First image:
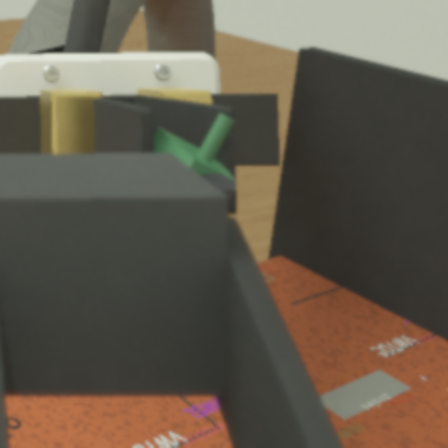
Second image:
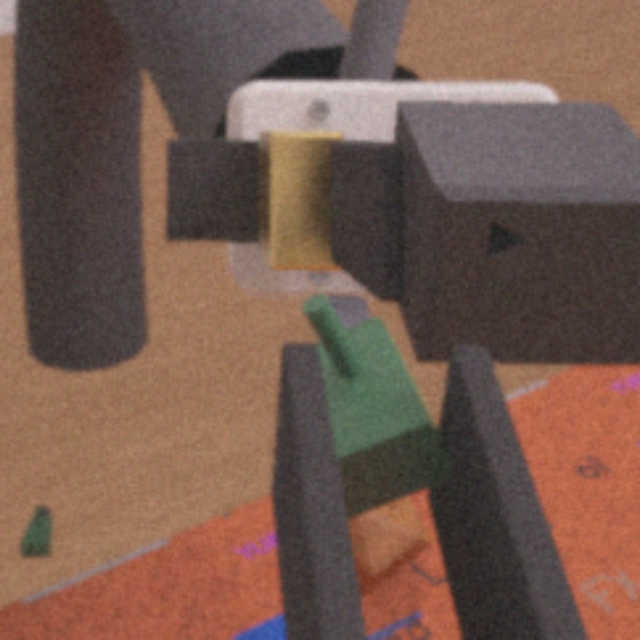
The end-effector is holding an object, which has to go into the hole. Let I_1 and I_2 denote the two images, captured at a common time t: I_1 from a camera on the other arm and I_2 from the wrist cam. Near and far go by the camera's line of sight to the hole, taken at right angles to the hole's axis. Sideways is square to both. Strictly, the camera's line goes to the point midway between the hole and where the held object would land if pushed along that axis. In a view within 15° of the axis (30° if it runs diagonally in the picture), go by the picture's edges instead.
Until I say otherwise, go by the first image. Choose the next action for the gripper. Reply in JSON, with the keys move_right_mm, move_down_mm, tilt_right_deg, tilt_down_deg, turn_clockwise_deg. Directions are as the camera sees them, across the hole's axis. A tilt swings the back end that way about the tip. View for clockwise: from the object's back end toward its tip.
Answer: {"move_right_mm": -21.9, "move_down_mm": -2.8, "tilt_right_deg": 0, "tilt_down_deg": 0, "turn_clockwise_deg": 29}
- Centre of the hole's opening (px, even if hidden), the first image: [115, 193]
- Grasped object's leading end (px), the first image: [226, 195]
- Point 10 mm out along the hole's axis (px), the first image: [103, 178]
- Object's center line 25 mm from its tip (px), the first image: [184, 162]
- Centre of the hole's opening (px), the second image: [501, 241]
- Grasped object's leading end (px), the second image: [341, 301]
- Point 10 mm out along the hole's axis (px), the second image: [524, 284]
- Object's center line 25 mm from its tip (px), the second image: [375, 440]
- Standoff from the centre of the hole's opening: 0.96 cm
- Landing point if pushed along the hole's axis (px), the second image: [330, 259]
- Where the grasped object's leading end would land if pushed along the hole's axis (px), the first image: [246, 210]
